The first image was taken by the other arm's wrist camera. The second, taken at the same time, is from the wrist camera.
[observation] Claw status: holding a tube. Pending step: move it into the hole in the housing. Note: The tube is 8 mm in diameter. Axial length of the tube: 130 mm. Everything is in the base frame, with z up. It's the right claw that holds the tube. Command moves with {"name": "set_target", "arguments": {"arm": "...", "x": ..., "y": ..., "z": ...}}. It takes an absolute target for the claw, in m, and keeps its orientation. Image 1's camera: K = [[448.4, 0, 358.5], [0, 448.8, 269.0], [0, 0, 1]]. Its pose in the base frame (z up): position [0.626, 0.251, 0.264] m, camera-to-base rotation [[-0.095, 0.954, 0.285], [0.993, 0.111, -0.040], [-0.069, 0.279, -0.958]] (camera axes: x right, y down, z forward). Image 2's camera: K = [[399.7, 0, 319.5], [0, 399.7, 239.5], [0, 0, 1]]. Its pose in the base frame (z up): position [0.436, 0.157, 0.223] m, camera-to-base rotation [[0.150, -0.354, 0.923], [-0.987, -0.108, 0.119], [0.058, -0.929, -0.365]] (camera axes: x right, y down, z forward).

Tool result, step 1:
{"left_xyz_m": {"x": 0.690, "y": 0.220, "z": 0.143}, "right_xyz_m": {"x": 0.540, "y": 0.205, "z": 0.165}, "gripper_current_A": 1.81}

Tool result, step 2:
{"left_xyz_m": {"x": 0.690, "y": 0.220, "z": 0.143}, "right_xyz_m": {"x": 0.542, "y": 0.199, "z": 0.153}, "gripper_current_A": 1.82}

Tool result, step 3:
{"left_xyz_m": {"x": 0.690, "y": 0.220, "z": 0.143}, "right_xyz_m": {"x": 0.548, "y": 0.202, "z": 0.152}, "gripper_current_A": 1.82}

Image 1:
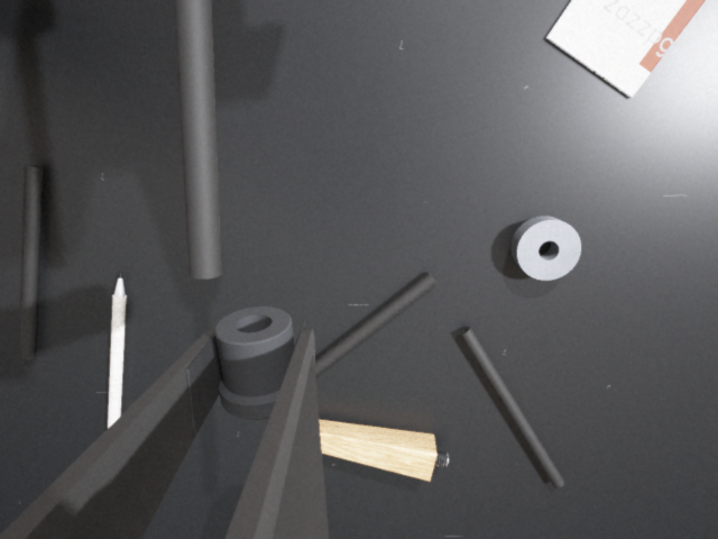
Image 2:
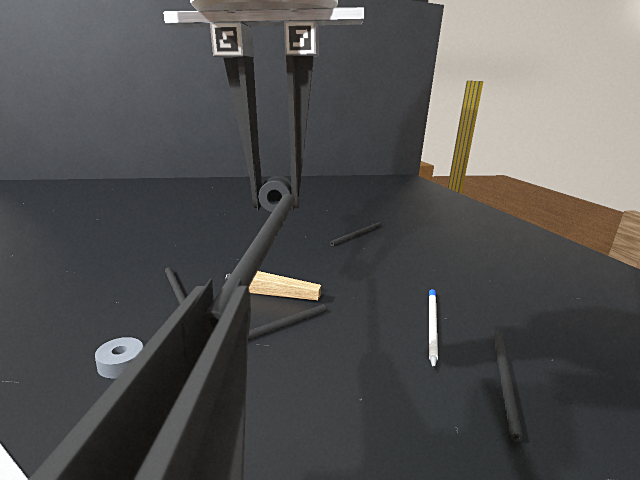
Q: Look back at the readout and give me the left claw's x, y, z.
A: {"x": 0.690, "y": 0.220, "z": 0.143}

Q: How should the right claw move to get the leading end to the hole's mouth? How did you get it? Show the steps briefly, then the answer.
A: Now at {"x": 0.548, "y": 0.202, "z": 0.152}
Move by {"x": 0.013, "y": 0.012, "z": -0.003}
x: 0.548 + 0.013 = 0.561
y: 0.202 + 0.012 = 0.214
z: 0.152 - 0.003 = 0.149
Answer: {"name": "set_target", "arguments": {"arm": "right", "x": 0.561, "y": 0.214, "z": 0.149}}

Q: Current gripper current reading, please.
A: 1.82 A
